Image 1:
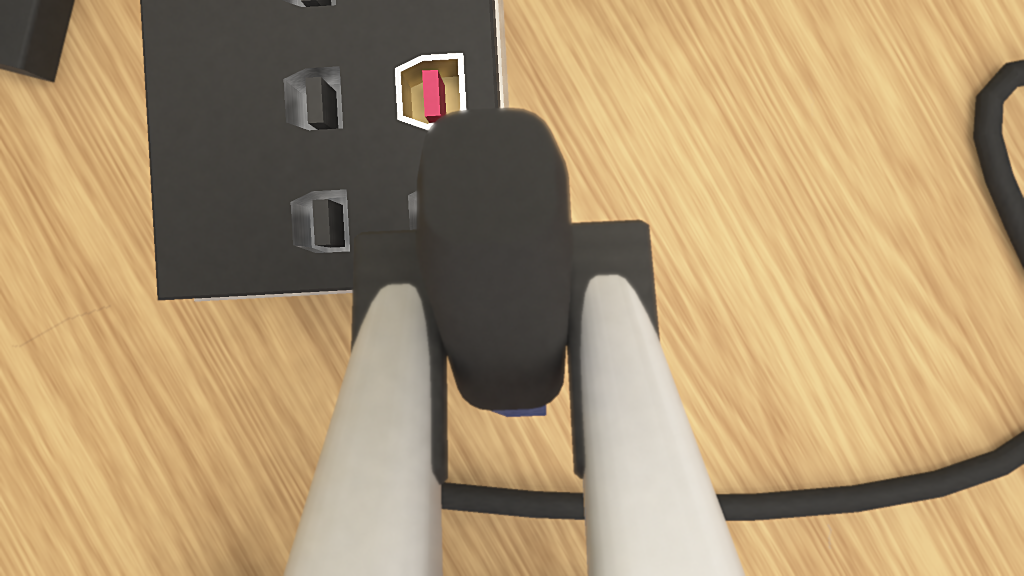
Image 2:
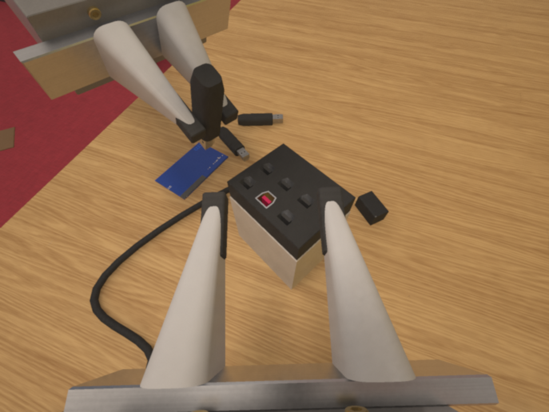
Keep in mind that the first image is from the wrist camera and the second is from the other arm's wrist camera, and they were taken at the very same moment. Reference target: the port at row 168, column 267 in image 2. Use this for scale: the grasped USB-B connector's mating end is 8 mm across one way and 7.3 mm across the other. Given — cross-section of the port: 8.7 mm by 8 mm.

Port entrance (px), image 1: (320, 221)
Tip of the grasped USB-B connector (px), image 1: (512, 383)
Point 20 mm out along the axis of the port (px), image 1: (284, 212)
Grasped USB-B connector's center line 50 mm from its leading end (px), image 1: (490, 183)
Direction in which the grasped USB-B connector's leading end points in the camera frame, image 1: [0.03, 0.36, 0.93]
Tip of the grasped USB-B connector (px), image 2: (206, 141)
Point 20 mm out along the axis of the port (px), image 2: (266, 145)
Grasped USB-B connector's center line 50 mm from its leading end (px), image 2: (207, 77)
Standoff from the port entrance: 26 mm
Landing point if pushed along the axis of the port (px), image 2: (215, 171)
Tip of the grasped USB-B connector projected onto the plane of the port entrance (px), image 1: (516, 363)
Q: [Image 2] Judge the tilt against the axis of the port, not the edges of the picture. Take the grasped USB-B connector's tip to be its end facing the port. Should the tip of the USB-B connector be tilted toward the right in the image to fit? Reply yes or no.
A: yes
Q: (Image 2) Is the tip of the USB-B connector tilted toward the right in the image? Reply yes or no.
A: no
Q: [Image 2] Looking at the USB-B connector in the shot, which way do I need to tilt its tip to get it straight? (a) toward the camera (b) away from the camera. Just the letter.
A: a
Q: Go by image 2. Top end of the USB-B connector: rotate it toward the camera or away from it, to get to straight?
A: Away
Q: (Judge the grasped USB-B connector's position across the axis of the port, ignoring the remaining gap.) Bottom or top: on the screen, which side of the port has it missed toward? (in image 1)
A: bottom
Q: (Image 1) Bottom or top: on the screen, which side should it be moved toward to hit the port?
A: top
